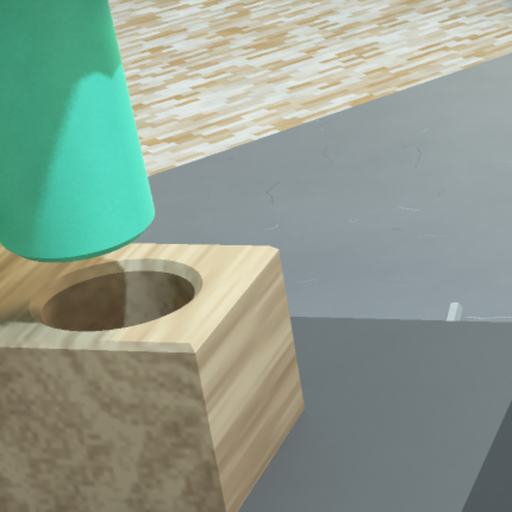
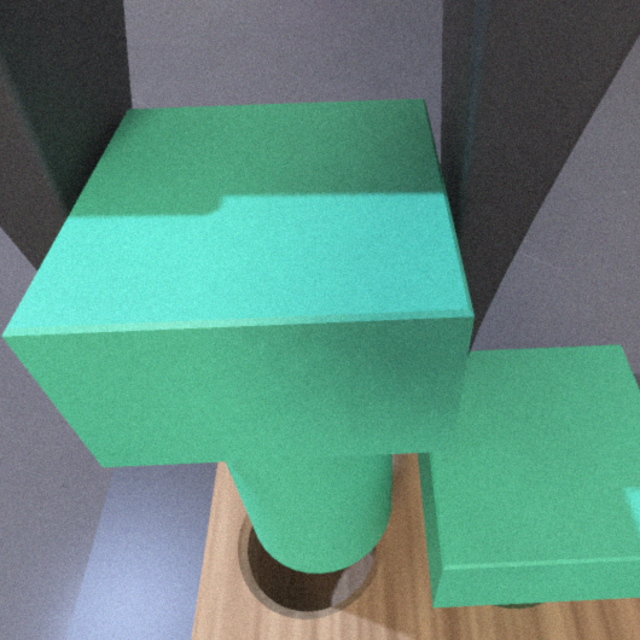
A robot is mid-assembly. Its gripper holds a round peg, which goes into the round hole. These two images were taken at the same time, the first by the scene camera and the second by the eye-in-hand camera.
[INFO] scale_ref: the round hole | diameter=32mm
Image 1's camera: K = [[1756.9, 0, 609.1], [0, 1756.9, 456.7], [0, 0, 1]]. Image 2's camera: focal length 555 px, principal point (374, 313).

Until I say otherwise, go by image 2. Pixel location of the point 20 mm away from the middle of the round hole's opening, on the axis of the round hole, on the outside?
(302, 506)
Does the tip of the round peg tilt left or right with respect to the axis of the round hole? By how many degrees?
left, 1°
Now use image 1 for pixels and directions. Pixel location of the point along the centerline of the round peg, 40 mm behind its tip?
(33, 45)
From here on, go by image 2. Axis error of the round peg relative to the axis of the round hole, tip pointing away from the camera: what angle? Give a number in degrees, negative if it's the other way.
-3
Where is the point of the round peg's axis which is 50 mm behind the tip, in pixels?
(297, 370)
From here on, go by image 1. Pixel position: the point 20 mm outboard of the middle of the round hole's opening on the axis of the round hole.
(97, 205)
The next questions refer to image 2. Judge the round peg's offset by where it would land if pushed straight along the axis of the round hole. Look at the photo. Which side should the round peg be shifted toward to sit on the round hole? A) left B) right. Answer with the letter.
A
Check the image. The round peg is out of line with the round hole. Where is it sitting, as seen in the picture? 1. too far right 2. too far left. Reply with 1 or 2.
1
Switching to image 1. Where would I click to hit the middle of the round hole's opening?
(116, 293)
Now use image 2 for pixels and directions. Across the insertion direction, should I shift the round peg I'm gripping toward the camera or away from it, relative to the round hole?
I should shift it toward the camera.
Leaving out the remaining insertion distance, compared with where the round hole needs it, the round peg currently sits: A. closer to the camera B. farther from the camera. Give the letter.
B
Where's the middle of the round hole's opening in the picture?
(311, 537)
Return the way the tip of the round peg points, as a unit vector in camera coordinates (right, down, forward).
[0.02, 0.69, 0.73]
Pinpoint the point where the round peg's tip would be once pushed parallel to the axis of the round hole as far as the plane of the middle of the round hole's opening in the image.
(328, 527)
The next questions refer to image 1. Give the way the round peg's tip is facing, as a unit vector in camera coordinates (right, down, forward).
[0.06, 0.84, 0.54]
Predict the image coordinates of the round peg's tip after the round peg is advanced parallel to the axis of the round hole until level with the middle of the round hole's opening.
(94, 297)
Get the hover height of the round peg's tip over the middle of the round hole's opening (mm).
15 mm
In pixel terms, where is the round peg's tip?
(79, 232)
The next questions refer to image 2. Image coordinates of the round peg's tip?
(323, 504)
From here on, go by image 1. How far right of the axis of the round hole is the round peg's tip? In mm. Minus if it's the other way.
-5
